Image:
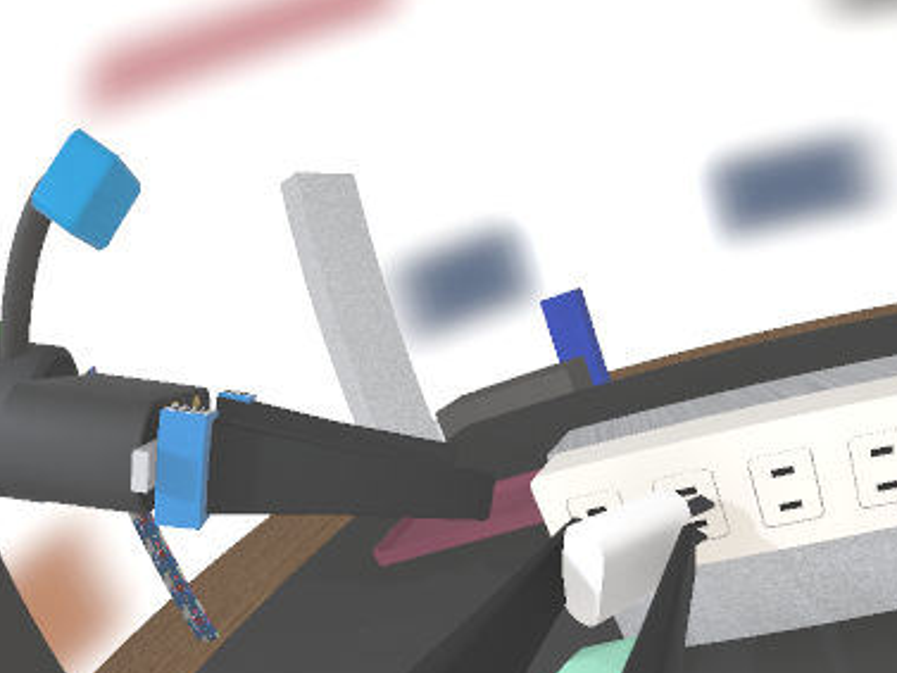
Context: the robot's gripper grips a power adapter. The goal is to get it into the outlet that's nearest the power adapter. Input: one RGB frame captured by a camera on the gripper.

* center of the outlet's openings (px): [691, 508]
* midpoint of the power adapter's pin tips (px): [704, 516]
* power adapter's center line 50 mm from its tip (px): [589, 573]
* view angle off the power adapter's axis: 45°
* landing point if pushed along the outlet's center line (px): [707, 507]
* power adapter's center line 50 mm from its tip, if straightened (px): [683, 608]

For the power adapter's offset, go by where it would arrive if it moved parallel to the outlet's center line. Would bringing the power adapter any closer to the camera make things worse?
Yes

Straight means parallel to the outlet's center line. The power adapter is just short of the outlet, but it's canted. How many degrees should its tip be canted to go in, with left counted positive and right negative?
+33°

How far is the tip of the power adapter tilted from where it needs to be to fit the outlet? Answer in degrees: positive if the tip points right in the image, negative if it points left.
+33°

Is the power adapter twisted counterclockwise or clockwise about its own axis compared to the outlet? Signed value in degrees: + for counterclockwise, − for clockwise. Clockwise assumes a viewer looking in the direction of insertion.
-28

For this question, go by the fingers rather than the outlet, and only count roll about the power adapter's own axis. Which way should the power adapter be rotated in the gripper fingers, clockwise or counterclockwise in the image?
Counterclockwise

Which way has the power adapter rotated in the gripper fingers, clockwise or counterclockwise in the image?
Clockwise

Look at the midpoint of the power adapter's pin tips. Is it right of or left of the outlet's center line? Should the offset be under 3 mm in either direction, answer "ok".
right

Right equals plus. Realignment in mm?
-5.1 mm
